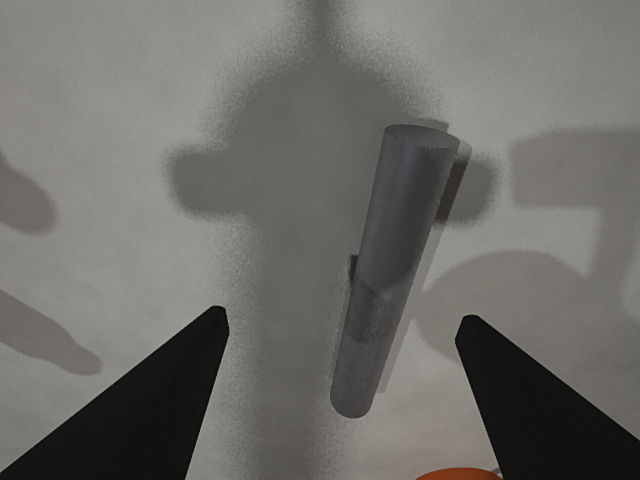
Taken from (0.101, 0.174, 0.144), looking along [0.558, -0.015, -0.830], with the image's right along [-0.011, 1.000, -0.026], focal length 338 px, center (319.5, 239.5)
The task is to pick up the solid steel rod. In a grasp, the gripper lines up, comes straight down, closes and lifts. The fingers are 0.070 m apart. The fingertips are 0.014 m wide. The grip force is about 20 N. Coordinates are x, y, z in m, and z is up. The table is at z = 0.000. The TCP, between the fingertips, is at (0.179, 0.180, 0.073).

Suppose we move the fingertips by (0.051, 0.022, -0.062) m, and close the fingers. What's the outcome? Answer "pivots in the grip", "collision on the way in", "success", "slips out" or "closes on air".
success

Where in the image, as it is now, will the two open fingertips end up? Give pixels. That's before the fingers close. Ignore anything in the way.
(310, 300) and (440, 304)

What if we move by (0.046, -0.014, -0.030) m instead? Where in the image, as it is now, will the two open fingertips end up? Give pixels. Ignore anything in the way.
(228, 340) and (382, 346)

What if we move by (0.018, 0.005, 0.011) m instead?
(244, 391) and (473, 399)

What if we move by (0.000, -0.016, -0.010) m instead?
(187, 296) and (401, 304)
